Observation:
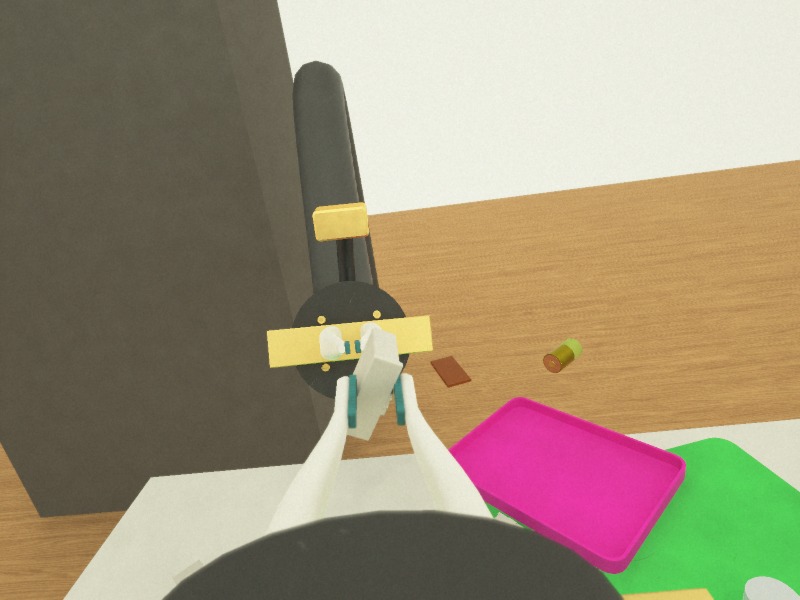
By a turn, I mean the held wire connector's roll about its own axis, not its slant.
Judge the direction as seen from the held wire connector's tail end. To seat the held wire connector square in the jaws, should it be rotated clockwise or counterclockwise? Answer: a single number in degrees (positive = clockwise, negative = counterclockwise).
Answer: -23.3
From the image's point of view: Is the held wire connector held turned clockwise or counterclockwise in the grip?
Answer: clockwise
